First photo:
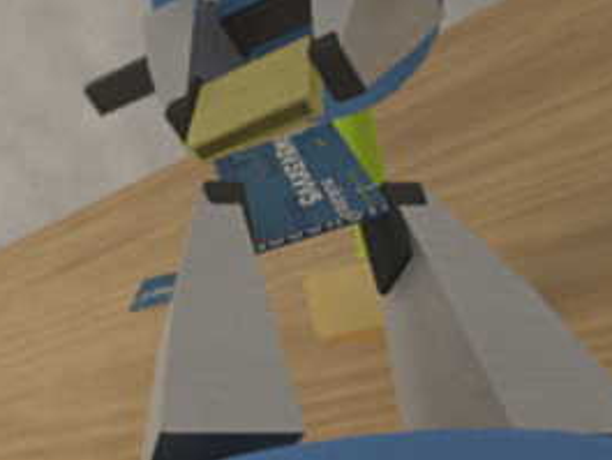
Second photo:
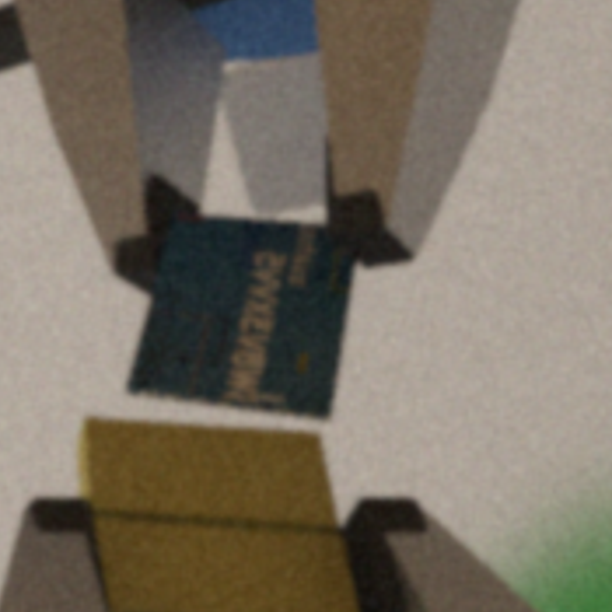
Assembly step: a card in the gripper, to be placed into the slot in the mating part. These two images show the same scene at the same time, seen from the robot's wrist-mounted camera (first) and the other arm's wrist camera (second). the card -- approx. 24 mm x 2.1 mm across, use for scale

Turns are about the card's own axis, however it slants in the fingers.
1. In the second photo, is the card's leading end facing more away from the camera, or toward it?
Toward
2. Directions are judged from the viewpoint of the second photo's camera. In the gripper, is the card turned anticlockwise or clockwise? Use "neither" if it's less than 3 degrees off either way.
Clockwise
